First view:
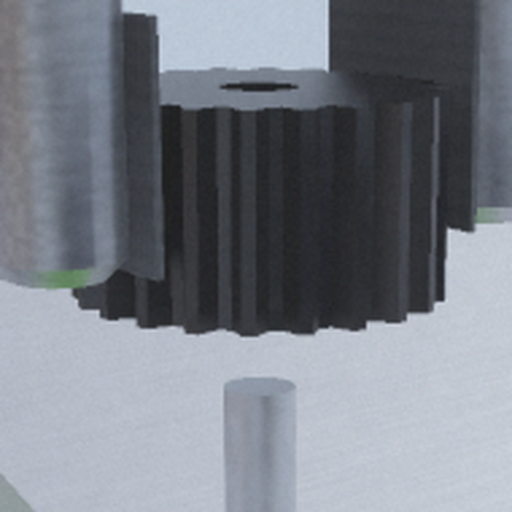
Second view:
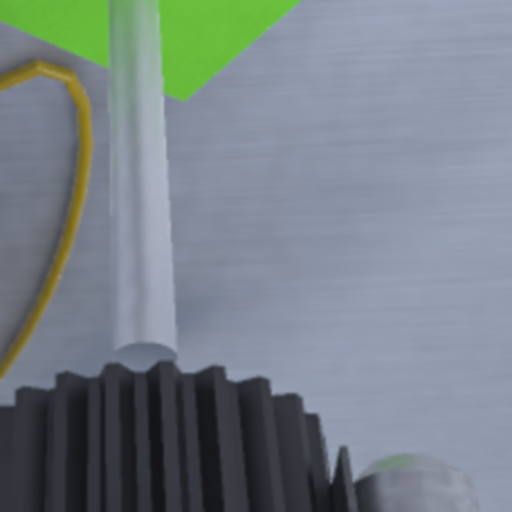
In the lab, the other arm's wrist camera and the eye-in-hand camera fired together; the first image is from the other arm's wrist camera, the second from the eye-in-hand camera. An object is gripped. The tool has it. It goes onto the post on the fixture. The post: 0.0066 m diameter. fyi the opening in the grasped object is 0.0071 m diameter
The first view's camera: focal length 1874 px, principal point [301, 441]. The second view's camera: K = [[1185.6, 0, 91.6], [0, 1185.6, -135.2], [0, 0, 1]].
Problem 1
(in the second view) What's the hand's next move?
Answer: It's lined up and straight, so push it straight on.
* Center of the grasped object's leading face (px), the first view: [259, 292]
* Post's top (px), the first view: [259, 386]
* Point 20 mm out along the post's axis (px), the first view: [258, 166]
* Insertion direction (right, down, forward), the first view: [0.00, 0.96, 0.29]
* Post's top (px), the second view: [144, 358]
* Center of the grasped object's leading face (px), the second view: [149, 444]
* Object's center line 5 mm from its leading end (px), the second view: [151, 499]
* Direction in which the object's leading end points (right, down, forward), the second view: [0.00, -0.65, 0.76]
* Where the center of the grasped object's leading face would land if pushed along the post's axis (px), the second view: [146, 357]
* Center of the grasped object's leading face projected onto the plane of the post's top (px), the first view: [260, 385]
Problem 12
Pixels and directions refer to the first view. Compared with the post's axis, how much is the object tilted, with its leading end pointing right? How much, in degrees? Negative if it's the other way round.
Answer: 0
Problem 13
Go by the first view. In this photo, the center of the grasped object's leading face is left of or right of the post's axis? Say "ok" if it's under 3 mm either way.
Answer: ok
